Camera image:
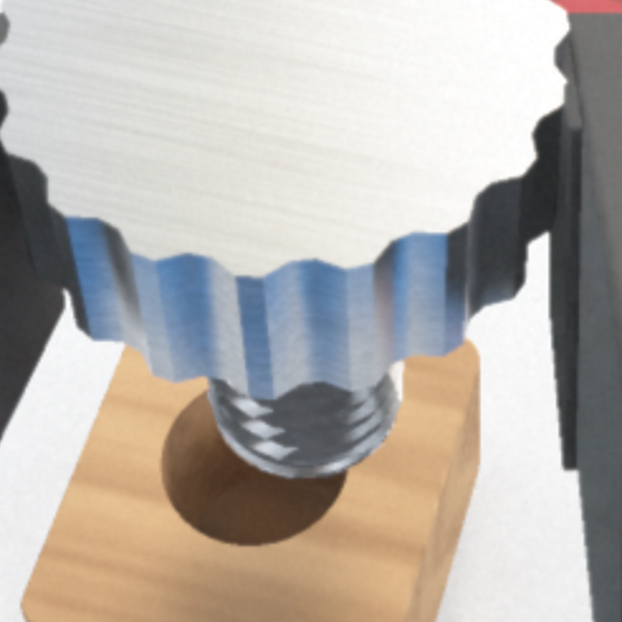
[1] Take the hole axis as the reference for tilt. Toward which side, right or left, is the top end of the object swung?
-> right
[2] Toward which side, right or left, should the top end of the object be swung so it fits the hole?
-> left
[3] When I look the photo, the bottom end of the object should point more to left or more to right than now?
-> right
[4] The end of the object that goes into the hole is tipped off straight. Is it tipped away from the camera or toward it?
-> toward
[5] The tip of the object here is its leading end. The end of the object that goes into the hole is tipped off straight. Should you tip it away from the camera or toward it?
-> away
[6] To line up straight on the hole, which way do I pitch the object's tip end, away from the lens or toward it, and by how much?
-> Away from the lens, 5°
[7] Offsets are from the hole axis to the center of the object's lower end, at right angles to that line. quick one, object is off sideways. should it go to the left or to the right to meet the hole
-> to the left
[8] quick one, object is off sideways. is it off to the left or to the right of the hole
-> to the right
